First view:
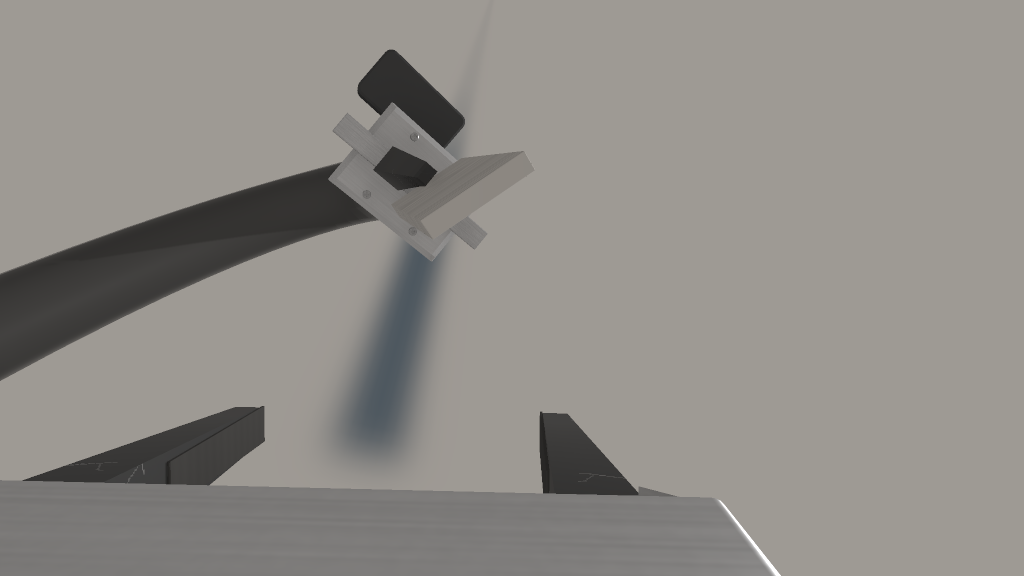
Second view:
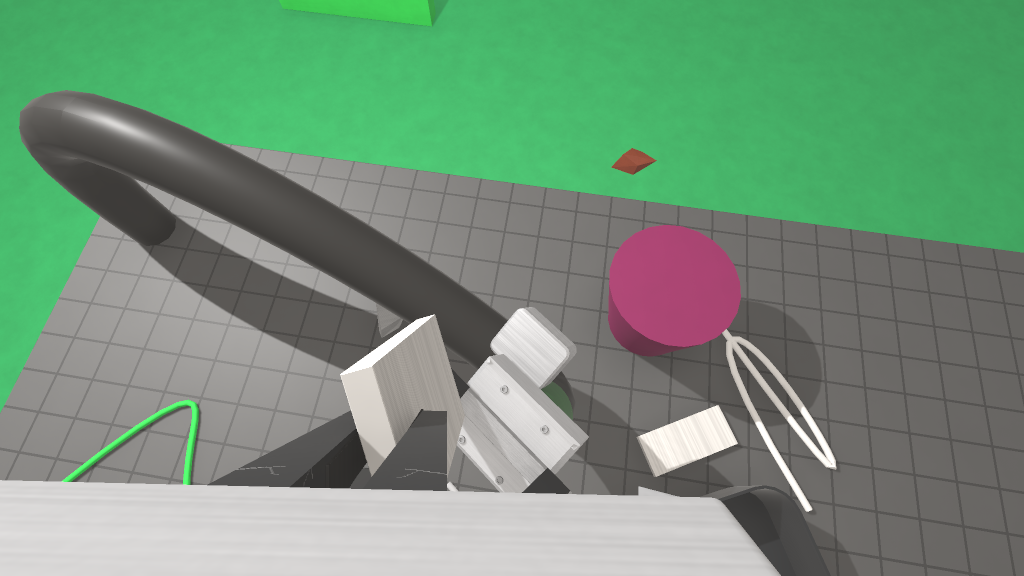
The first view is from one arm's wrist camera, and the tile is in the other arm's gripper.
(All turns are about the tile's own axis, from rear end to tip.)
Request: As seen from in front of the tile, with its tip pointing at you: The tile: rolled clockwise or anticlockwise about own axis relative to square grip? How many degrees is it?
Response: 17 degrees clockwise

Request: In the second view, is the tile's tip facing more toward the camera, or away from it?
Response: Away
